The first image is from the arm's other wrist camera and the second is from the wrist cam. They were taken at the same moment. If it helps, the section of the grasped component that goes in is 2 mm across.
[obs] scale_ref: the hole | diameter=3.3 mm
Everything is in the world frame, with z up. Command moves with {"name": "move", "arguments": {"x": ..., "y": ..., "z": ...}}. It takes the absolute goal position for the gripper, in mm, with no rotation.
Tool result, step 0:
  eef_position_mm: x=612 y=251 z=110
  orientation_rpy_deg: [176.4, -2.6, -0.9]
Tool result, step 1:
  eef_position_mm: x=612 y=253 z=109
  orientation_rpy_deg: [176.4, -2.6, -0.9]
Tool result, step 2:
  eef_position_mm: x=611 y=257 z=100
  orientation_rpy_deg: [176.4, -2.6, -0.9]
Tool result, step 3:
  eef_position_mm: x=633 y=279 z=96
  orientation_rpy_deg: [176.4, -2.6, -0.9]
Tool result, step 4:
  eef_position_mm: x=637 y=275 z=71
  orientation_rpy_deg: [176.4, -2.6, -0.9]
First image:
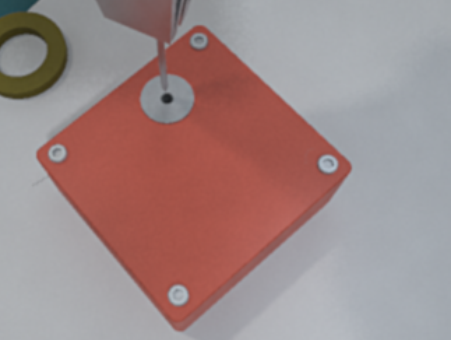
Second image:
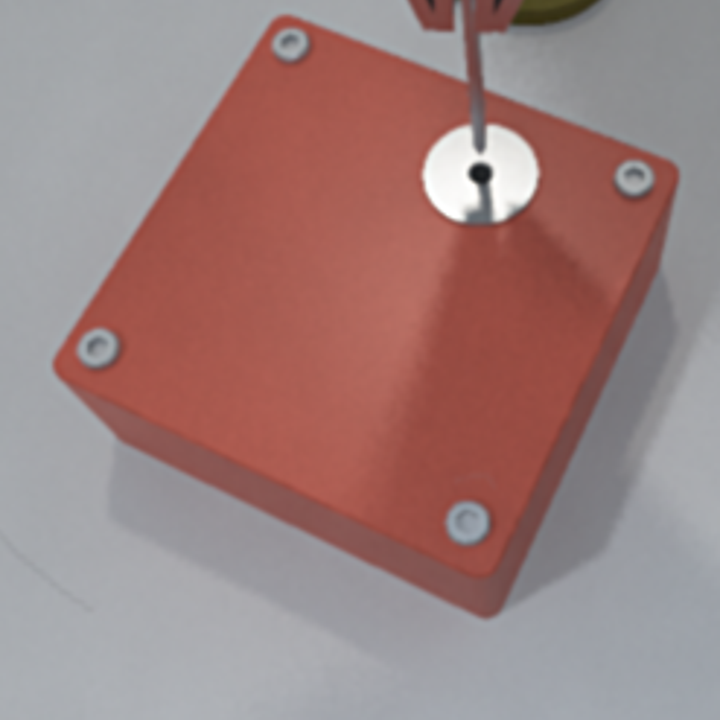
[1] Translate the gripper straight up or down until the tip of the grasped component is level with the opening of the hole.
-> {"name": "move", "arguments": {"x": 637, "y": 275, "z": 67}}

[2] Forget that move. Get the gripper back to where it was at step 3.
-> {"name": "move", "arguments": {"x": 633, "y": 279, "z": 96}}

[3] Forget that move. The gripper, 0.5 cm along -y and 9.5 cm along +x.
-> {"name": "move", "arguments": {"x": 732, "y": 270, "z": 71}}

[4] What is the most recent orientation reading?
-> [176.4, -2.6, -0.9]
